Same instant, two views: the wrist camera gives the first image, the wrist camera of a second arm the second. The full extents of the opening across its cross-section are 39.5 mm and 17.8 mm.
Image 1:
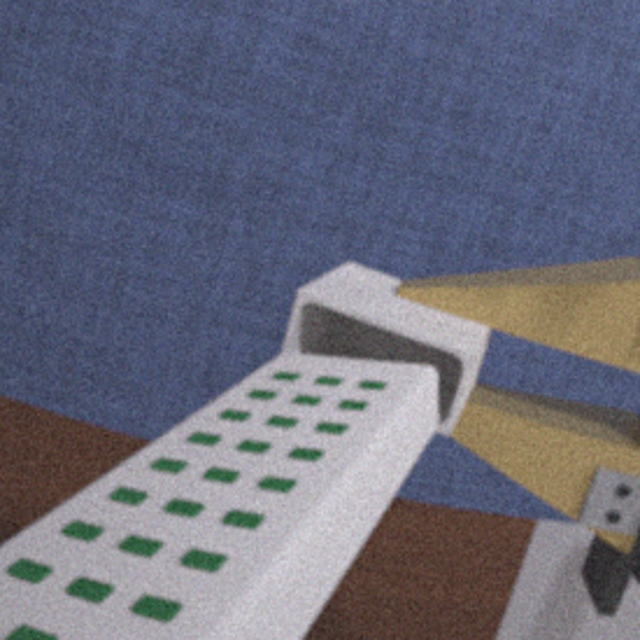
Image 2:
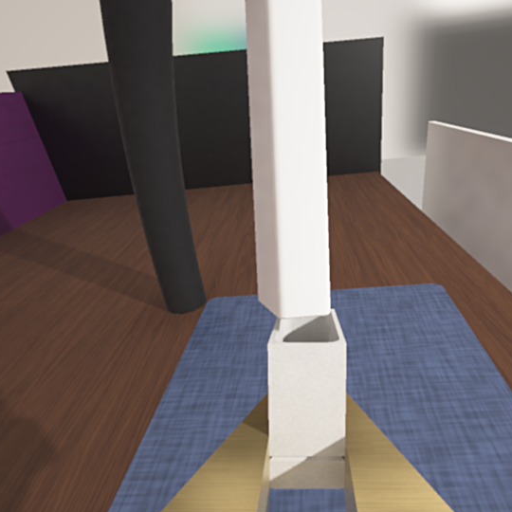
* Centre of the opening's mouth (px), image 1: [373, 364]
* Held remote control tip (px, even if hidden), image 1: [356, 391]
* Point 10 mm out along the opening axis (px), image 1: [361, 376]
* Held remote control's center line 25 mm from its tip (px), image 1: [317, 431]
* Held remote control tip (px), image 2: [289, 307]
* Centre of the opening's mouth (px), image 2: [307, 323]
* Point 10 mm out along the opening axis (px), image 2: [307, 292]
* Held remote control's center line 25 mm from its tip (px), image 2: [286, 228]
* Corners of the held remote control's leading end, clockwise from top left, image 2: [259, 301], [296, 298], [330, 315], [280, 319]
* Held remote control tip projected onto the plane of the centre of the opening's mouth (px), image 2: [289, 322]
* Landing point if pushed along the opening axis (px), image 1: [362, 384]
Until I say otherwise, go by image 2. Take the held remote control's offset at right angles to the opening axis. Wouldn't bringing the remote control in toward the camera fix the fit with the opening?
Yes
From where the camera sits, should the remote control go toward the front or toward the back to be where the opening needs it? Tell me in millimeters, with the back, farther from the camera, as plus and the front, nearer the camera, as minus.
-1.0 mm
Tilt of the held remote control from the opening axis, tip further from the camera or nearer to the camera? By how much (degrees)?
2° nearer
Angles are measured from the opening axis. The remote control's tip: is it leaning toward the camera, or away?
toward
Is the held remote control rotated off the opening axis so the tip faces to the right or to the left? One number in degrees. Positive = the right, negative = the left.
+2
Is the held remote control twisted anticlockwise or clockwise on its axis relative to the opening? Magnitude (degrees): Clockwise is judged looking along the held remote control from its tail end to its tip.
17° anticlockwise
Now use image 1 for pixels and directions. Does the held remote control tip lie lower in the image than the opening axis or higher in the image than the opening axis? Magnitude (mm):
5.0 mm lower
